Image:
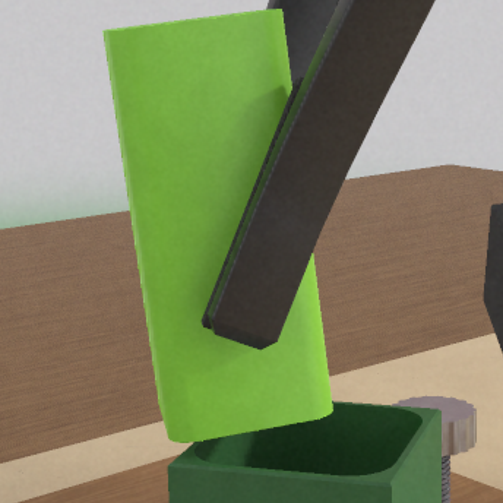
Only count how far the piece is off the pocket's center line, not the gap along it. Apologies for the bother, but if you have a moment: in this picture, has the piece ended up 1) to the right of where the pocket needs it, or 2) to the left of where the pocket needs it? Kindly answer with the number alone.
2
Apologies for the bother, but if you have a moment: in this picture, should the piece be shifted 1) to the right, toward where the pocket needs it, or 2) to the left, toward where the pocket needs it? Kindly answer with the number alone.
1
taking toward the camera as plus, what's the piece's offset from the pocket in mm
-3 mm
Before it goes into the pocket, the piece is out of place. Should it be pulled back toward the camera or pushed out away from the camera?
Pulled back
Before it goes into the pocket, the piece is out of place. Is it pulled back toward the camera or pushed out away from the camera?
Pushed out
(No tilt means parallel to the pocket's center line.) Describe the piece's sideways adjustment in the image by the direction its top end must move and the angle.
Right, 6°
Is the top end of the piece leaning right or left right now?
Left
